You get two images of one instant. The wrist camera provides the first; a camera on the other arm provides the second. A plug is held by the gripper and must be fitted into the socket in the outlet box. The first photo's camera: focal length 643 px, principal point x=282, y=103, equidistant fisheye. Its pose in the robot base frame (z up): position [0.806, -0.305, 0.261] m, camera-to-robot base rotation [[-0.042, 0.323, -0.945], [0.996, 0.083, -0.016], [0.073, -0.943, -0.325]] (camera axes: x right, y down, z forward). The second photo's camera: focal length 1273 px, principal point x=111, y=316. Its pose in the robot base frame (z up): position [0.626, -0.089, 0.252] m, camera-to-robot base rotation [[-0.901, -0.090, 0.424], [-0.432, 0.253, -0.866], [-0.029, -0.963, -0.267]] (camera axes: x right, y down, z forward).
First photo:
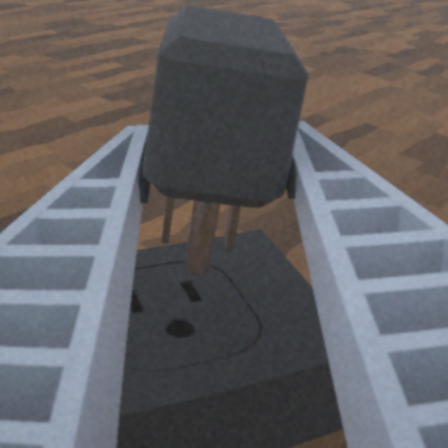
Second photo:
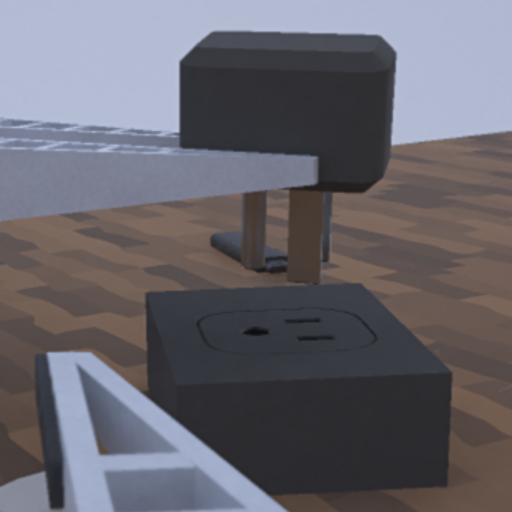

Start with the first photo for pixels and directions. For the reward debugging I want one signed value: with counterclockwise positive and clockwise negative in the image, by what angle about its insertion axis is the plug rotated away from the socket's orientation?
-20.1°
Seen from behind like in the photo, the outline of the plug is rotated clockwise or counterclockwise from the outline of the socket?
clockwise
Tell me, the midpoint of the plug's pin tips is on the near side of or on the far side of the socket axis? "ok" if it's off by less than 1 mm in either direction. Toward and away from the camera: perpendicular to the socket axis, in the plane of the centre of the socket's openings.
ok
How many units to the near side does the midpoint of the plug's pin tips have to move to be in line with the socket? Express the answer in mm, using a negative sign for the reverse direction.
0
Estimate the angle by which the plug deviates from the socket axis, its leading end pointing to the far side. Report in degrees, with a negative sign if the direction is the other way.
-2.1
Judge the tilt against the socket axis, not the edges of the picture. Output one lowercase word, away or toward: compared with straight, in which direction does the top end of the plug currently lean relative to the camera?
away
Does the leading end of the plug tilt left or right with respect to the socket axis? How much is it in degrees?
Left, 6.7 degrees
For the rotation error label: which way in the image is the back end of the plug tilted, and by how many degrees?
Right, 6.7°
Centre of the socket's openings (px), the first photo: x=171, y=310
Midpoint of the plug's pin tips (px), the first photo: x=197, y=253
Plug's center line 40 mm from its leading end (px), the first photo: x=229, y=51
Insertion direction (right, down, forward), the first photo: [-0.07, 0.94, 0.33]
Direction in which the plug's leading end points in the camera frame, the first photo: [-0.18, 0.94, 0.27]
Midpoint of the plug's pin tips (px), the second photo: x=282, y=269
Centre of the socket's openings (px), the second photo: x=284, y=330
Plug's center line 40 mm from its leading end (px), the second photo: x=288, y=65
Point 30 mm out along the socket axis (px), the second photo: x=285, y=183
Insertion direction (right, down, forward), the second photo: [0.03, 0.96, 0.27]
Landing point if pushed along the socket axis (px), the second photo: x=282, y=337
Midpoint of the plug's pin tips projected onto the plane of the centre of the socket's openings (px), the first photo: x=196, y=310
